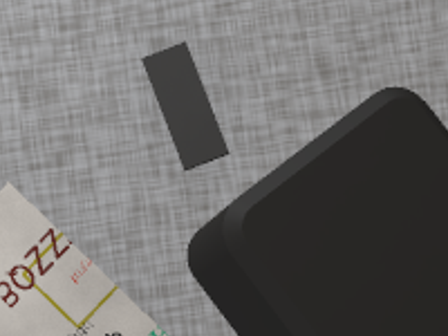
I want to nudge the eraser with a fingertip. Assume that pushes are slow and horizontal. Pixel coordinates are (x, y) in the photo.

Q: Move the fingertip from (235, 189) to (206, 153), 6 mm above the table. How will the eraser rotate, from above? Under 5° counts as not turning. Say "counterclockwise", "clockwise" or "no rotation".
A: no rotation
